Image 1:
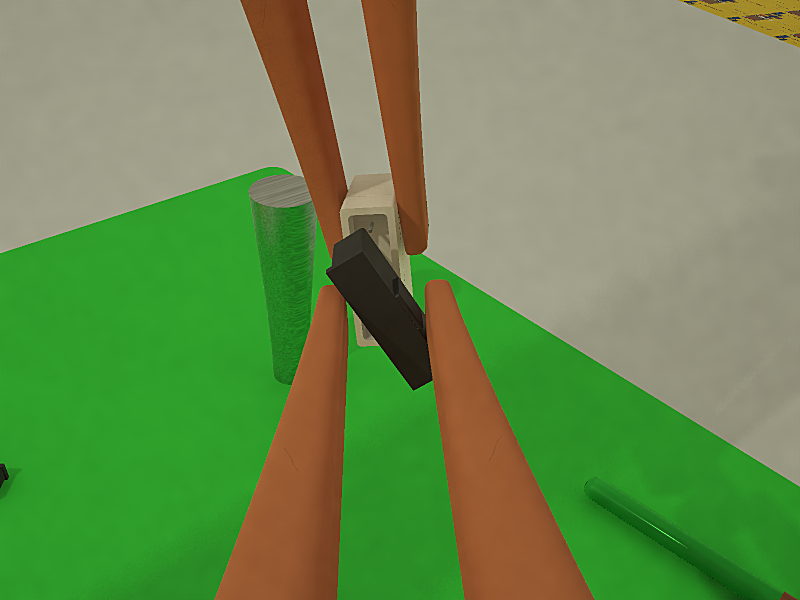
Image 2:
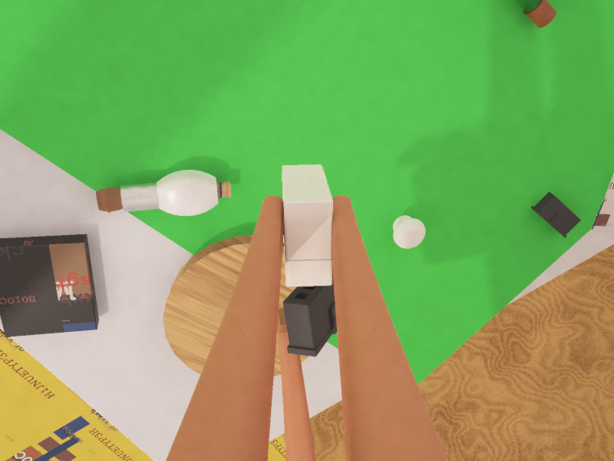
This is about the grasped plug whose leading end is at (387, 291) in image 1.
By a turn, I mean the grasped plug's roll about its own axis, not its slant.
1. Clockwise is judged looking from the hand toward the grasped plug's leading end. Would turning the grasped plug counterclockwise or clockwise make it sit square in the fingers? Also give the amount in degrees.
30.0° clockwise
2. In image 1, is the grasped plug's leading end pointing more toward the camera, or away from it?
Away
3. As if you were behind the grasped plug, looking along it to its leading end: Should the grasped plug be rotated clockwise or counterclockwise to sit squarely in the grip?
Clockwise
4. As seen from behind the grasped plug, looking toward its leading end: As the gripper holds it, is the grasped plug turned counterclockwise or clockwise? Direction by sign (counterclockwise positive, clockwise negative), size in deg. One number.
30.0
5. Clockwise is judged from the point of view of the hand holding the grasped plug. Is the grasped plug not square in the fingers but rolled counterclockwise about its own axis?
Yes
